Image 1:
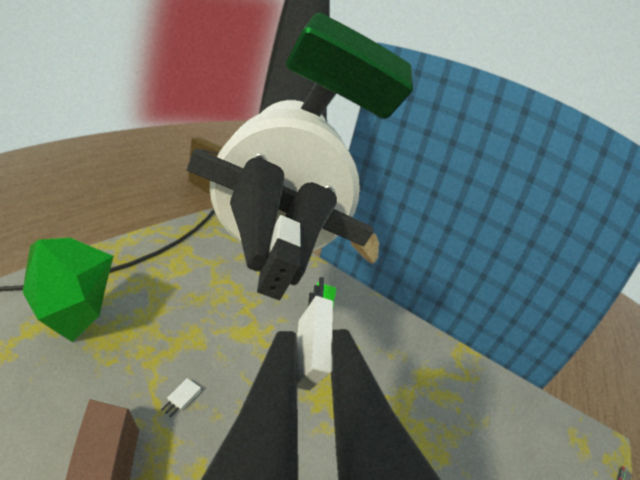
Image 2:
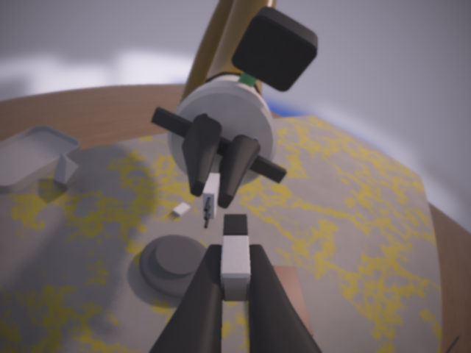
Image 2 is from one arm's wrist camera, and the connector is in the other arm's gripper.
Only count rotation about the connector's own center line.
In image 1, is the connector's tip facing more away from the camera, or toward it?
away

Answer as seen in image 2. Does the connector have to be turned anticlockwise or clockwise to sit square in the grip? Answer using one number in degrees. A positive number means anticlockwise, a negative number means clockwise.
-25
